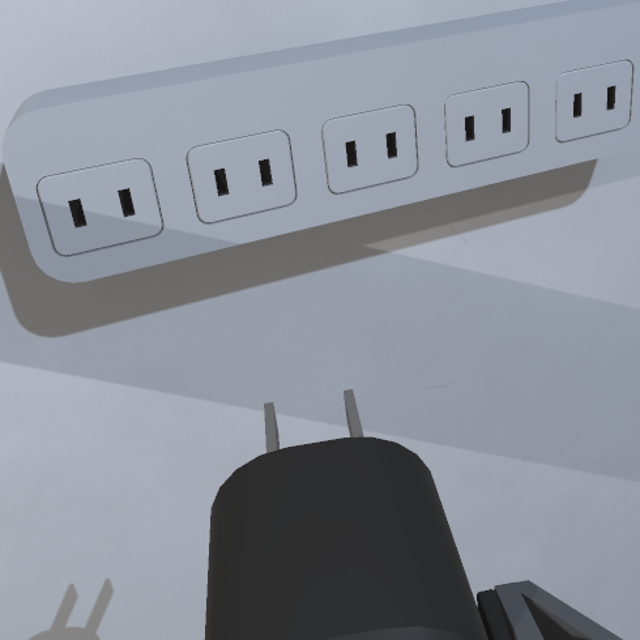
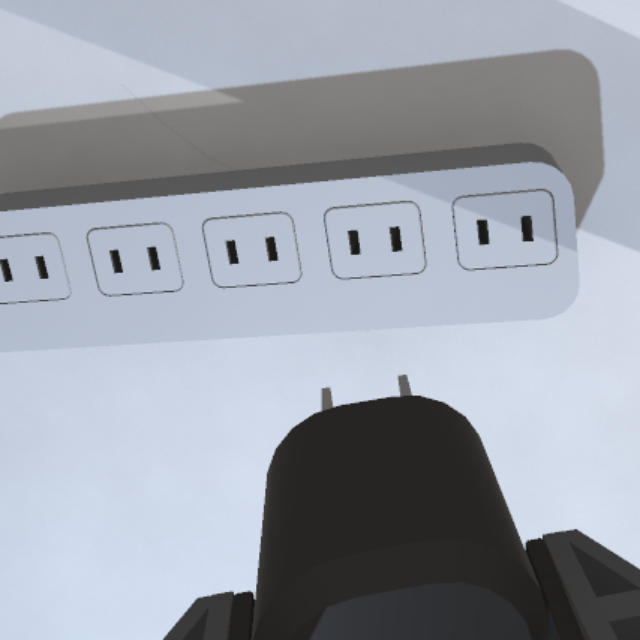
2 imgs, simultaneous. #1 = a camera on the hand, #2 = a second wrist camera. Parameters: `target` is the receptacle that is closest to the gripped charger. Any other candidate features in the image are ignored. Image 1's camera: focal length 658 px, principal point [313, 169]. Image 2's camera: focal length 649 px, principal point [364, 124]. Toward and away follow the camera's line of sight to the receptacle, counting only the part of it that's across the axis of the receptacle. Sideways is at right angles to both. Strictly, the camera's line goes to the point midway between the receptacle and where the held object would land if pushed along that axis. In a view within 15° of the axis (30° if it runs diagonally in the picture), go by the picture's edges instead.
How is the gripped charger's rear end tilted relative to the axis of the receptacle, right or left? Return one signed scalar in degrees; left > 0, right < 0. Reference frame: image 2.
-10
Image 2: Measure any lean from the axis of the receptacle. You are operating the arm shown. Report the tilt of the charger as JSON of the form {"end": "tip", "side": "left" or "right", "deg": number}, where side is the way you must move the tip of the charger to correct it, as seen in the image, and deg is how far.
{"end": "tip", "side": "right", "deg": 10}
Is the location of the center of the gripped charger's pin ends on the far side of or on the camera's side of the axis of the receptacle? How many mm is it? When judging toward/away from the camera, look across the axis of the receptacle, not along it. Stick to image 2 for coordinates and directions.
Camera's side, 10 mm
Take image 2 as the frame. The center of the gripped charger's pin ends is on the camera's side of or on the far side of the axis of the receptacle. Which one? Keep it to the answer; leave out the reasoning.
Camera's side
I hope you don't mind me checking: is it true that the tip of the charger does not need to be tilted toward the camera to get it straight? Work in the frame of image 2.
No
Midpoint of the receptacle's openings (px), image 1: [243, 177]
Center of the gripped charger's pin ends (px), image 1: [310, 410]
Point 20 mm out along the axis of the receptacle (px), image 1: [259, 202]
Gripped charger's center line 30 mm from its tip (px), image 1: [335, 587]
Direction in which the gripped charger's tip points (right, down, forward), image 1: [-0.10, -0.36, 0.93]
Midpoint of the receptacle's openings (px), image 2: [374, 240]
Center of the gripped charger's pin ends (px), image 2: [366, 397]
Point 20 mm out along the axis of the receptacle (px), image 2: [367, 269]
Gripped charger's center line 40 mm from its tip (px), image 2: [398, 619]
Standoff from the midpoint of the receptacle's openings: 88 mm
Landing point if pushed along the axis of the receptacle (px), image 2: [398, 213]
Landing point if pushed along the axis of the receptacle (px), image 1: [219, 209]
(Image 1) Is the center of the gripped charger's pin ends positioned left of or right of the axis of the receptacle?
Left
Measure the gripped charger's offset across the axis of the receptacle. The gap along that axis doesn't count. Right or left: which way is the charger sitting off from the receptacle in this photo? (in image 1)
left
